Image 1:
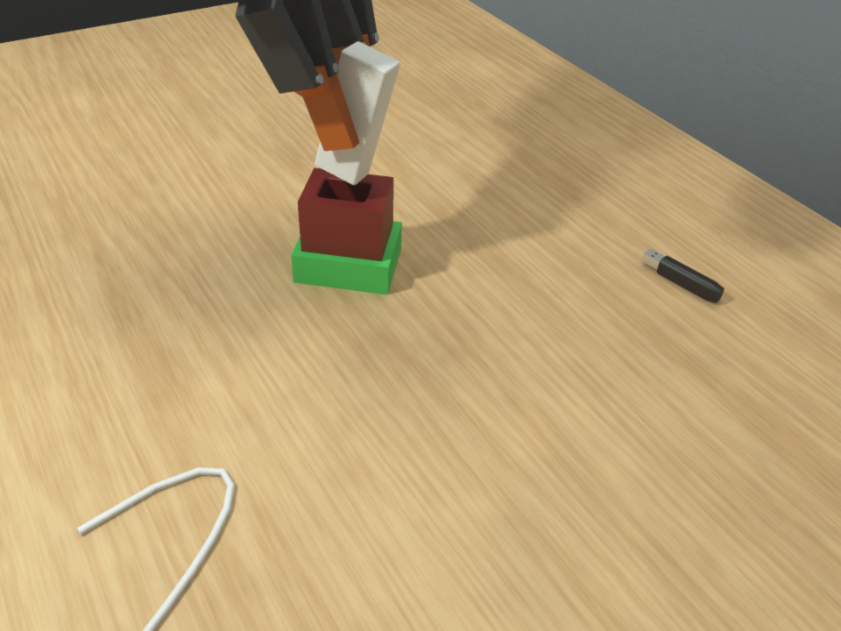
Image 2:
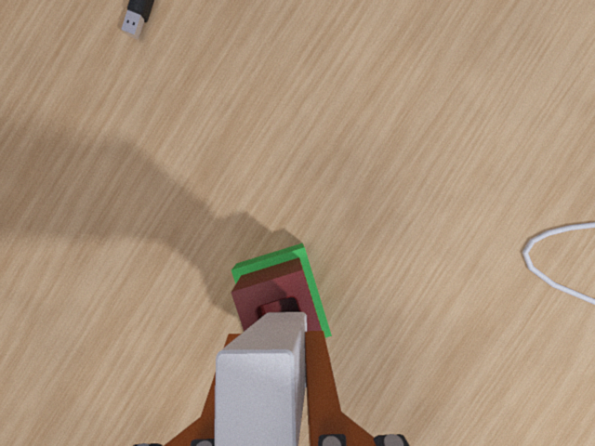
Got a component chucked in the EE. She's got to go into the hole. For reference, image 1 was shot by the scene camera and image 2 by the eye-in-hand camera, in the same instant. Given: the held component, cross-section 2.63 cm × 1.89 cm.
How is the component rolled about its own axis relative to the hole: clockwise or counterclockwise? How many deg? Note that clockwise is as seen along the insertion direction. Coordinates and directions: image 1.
15.3° clockwise
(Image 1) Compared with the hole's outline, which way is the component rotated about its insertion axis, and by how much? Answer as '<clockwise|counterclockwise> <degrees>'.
clockwise 15.3
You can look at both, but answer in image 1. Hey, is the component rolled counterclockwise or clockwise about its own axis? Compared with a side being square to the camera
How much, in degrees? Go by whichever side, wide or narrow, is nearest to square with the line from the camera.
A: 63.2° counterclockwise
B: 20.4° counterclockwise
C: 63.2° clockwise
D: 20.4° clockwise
D
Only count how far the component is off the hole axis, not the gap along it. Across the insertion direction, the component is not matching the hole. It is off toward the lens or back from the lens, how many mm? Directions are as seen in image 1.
Toward the lens, 1 mm.
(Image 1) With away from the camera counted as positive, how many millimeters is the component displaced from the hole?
-1 mm
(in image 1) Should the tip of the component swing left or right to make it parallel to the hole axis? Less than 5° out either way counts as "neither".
right
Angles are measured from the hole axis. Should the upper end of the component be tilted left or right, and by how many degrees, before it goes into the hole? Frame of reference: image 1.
Left, 14.2 degrees
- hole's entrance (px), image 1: (344, 189)
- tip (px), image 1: (341, 169)
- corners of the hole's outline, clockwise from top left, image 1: (325, 177), (372, 182), (364, 202), (316, 196)
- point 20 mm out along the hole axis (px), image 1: (343, 158)
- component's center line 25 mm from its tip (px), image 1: (352, 130)
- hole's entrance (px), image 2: (283, 328)
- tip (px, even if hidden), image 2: (286, 342)
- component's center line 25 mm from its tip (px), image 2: (278, 358)
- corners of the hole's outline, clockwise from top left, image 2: (255, 308), (294, 296), (311, 348), (272, 360)
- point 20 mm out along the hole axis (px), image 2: (283, 347)
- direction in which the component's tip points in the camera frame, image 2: [0.07, 0.15, 0.99]
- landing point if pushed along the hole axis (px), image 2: (286, 329)
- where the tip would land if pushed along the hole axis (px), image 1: (342, 190)
